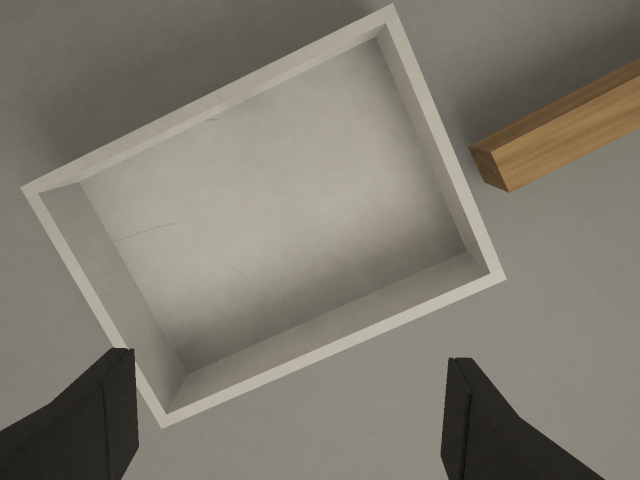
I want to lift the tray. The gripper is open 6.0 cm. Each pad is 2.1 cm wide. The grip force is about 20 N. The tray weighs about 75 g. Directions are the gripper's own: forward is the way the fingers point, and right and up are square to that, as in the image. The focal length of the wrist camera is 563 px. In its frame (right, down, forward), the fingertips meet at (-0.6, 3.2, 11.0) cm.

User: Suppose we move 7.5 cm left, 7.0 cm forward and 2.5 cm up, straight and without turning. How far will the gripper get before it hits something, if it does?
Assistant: All the way

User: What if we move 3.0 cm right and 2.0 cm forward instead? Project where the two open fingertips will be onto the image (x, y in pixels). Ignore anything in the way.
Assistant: (296, 360) and (557, 367)

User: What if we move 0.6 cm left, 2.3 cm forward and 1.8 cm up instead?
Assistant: (141, 275) and (404, 282)
